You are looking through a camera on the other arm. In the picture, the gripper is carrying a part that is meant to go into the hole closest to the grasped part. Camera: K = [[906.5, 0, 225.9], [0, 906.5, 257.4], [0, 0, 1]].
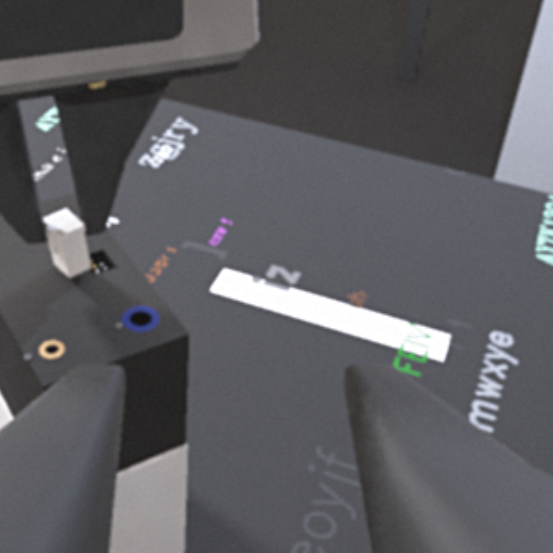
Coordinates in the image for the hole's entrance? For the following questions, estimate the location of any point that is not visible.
(98, 261)

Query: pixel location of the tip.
(72, 266)

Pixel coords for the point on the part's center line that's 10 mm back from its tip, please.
(66, 239)

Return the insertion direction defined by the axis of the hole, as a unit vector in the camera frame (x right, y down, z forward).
[-0.05, 0.78, 0.62]

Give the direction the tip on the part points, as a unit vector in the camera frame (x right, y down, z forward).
[0.08, 0.80, 0.59]

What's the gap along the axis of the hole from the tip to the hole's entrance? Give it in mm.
2 mm

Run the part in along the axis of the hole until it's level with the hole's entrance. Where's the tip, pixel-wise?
(73, 270)

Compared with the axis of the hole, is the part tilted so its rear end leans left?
Yes

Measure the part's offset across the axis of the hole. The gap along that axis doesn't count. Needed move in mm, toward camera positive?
-3 mm

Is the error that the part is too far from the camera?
No

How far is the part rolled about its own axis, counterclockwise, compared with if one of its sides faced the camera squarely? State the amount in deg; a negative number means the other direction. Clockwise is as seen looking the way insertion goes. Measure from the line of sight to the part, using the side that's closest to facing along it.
+20.7

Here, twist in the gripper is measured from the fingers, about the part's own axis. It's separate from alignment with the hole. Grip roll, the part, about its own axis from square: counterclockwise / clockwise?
Counterclockwise

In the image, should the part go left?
No

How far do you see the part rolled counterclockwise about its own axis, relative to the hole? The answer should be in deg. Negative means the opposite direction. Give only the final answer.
+5.3
